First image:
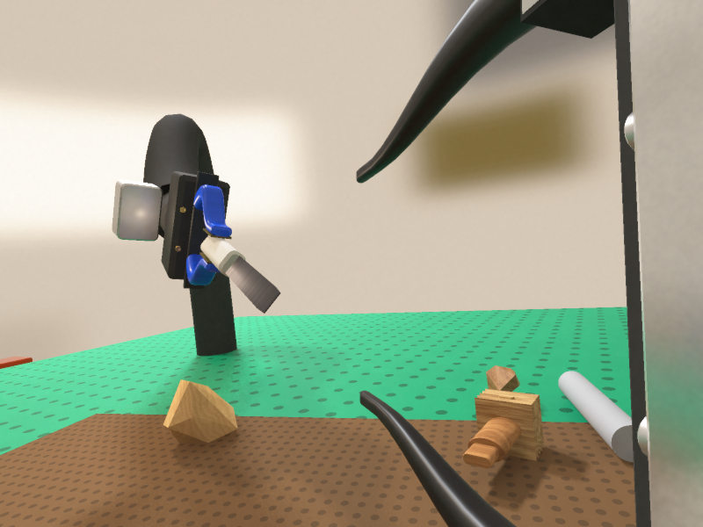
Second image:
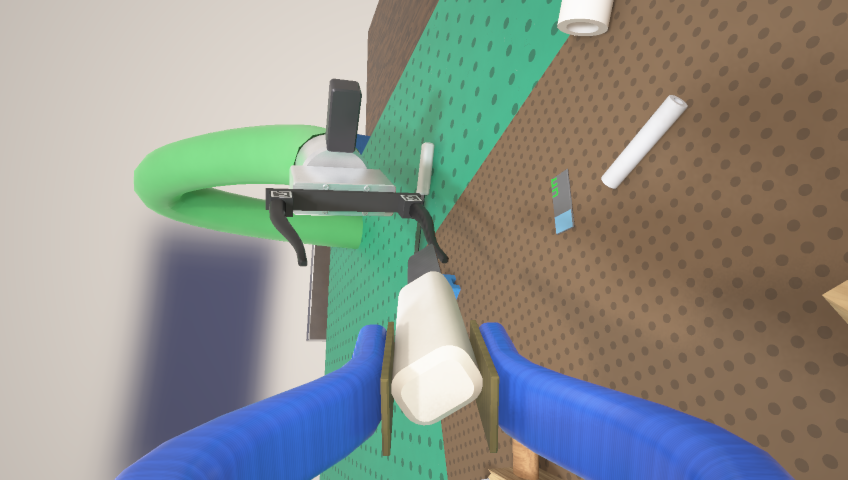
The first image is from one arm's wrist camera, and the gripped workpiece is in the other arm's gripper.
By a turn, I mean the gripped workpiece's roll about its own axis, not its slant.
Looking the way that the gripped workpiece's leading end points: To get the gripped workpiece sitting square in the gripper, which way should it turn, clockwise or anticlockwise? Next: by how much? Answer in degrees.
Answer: clockwise, 32°
